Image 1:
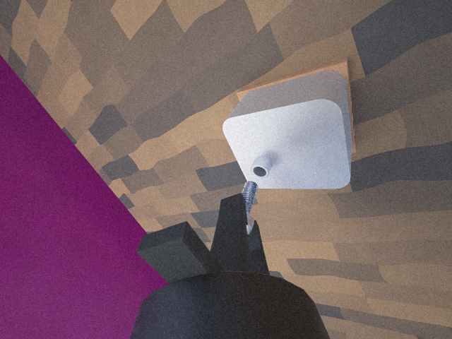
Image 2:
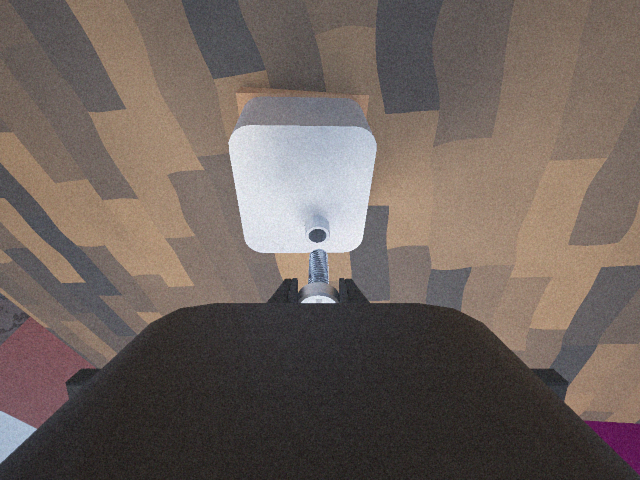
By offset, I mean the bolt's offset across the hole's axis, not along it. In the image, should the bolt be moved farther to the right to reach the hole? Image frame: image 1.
Yes

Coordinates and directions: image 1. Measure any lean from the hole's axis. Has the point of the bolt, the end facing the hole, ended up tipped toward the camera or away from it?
Away from it
